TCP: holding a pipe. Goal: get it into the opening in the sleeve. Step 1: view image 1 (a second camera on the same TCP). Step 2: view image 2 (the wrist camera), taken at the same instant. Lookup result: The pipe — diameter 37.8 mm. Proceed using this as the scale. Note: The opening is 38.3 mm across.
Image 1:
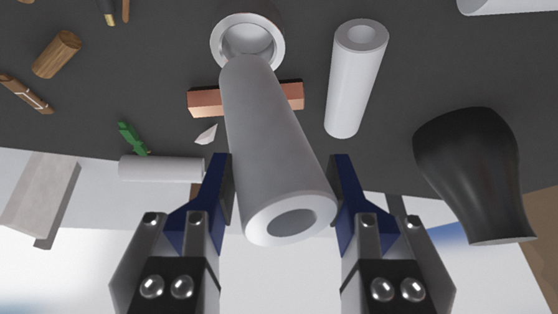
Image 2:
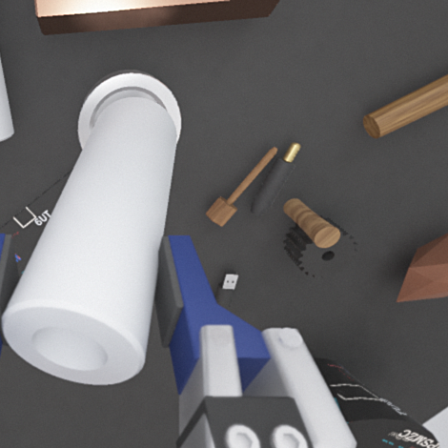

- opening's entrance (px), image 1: (248, 50)
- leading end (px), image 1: (247, 82)
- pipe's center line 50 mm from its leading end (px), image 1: (261, 127)
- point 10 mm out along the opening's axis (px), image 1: (247, 60)
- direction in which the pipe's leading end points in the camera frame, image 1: [-0.23, -0.71, 0.67]
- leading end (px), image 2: (134, 138)
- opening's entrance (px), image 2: (129, 129)
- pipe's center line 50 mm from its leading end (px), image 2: (113, 206)
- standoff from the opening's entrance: 28.8 mm
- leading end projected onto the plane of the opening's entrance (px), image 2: (130, 125)
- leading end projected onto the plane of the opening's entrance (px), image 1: (248, 53)

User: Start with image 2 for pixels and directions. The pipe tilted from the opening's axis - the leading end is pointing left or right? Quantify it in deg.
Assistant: right, 12°

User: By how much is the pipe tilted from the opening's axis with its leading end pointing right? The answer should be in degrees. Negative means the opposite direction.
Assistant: 12

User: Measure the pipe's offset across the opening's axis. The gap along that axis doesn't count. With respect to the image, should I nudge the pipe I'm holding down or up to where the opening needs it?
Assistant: down

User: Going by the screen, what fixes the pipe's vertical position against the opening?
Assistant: Bring it lower

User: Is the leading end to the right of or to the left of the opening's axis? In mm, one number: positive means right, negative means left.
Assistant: 0.4

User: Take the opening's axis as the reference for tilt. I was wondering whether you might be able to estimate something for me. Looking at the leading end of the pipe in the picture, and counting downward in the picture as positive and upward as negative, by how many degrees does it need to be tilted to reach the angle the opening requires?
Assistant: +15°

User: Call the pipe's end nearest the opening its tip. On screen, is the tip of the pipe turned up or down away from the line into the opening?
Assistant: up
